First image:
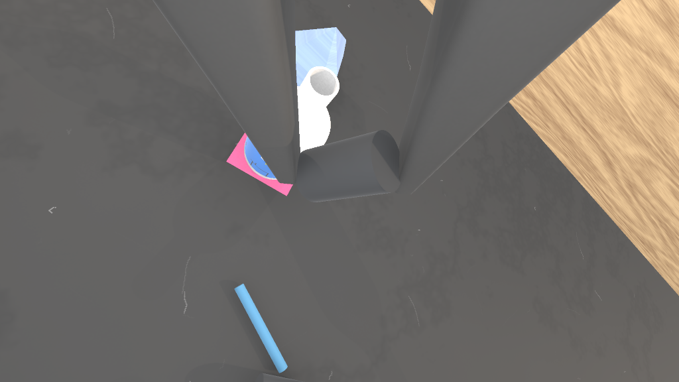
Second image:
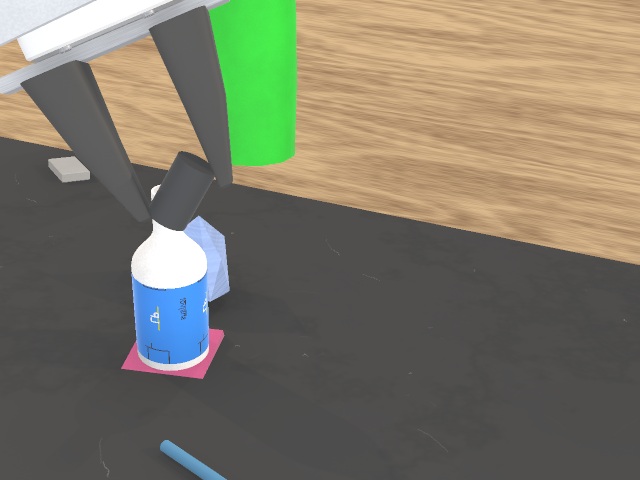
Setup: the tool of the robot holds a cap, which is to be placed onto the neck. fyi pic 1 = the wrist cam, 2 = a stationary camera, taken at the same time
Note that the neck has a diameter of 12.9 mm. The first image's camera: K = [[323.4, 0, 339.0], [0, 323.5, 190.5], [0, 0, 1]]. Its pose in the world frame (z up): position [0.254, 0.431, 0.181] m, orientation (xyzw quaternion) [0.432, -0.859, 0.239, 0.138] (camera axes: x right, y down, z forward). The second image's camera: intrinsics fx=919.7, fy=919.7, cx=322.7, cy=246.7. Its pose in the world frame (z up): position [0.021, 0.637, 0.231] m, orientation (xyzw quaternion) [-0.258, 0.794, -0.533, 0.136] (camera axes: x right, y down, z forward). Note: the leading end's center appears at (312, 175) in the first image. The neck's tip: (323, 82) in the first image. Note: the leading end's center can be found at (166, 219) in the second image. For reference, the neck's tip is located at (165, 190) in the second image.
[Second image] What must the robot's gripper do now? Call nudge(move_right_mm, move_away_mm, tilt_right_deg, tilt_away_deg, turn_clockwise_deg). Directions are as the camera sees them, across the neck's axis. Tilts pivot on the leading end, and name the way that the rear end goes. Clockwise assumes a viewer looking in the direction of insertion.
nudge(0.3, 38.0, -29, -4, 0)
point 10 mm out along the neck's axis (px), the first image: (333, 67)
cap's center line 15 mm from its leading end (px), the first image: (350, 168)
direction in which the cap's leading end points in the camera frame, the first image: [-0.80, 0.12, 0.59]
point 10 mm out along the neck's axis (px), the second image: (164, 169)
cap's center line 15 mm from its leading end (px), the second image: (183, 188)
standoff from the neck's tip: 6.2 mm
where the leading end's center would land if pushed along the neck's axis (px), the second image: (166, 232)
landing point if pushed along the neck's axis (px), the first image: (306, 180)
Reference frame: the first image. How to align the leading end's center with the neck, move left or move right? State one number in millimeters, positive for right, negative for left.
5.7
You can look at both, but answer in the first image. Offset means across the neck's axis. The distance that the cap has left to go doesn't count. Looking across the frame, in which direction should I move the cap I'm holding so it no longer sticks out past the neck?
To the right.
